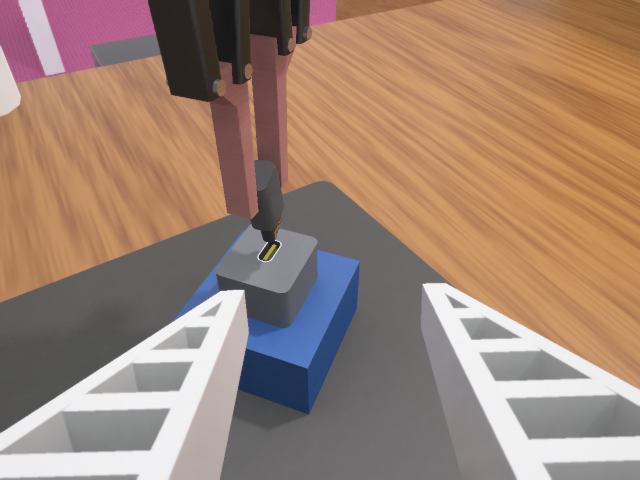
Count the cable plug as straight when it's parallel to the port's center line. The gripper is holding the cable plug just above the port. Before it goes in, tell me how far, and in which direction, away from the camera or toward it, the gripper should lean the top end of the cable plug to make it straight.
11 degrees, away from the camera

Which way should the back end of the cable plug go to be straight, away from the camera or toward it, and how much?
Away from the camera, 11 degrees.

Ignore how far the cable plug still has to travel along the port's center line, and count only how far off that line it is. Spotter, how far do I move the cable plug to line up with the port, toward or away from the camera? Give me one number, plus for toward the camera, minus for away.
-4 mm

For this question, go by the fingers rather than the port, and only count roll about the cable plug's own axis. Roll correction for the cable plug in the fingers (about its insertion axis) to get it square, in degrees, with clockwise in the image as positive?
10°

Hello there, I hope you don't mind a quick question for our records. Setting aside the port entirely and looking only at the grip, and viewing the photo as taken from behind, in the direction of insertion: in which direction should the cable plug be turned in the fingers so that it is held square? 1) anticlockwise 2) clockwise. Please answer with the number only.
2

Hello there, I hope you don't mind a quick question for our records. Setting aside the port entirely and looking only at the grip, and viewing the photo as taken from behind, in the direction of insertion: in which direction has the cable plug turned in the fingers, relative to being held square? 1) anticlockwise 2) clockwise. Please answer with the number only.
1

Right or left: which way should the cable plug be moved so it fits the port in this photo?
left

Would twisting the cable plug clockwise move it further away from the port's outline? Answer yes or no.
No

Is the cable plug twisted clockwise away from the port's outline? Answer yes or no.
No

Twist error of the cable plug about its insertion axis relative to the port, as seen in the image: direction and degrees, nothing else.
counterclockwise 8°

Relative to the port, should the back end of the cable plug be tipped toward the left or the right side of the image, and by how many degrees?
Toward the right side, 6 degrees
